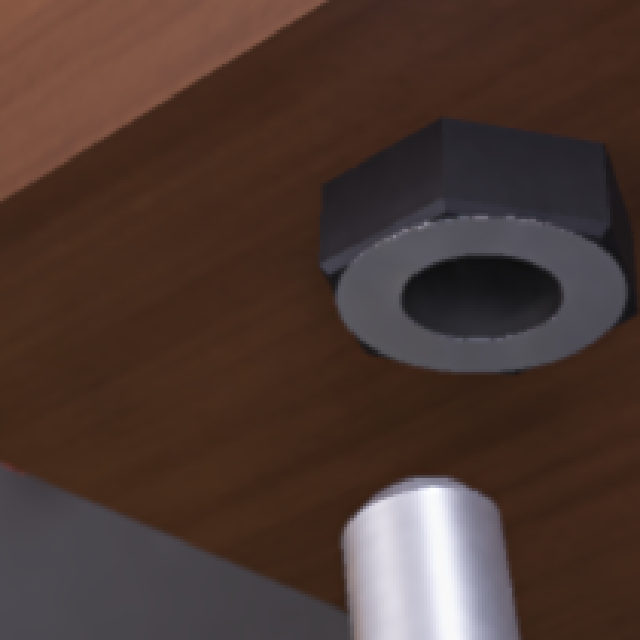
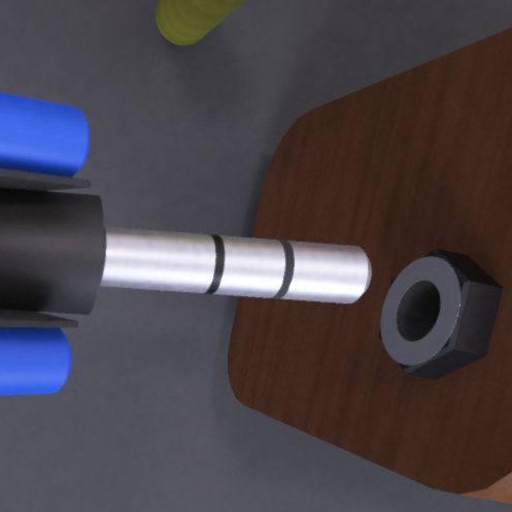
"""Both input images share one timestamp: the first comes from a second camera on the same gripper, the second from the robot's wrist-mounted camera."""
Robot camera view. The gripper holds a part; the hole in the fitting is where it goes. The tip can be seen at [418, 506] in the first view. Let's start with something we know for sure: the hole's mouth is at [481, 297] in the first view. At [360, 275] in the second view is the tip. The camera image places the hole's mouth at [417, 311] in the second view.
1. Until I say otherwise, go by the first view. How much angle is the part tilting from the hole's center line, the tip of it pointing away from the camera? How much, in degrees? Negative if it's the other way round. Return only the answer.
2

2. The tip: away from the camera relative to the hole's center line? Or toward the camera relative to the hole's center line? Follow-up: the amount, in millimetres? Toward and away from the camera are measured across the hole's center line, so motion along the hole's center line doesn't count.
Away, 1 mm

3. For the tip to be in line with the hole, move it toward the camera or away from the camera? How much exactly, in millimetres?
Toward, 1 mm

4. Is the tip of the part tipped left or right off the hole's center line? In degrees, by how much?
Left, 7 deg

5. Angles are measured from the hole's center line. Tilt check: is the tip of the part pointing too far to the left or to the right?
left

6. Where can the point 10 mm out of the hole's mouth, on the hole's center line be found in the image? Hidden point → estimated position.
[487, 527]

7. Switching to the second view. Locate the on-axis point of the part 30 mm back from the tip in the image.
[91, 255]

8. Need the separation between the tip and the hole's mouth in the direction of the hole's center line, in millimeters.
9 mm

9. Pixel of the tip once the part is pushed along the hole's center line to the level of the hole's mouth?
[431, 290]

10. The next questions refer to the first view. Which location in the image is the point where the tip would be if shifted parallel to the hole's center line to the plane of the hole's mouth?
[418, 305]

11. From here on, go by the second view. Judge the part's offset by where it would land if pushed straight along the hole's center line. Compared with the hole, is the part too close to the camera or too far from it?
Too close

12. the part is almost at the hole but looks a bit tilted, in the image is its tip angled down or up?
its tip is angled up.

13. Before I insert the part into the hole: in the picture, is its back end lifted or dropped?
Dropped

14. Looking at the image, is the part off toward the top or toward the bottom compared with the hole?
It's off toward the top of the image.

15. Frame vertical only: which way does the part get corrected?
Toward the bottom
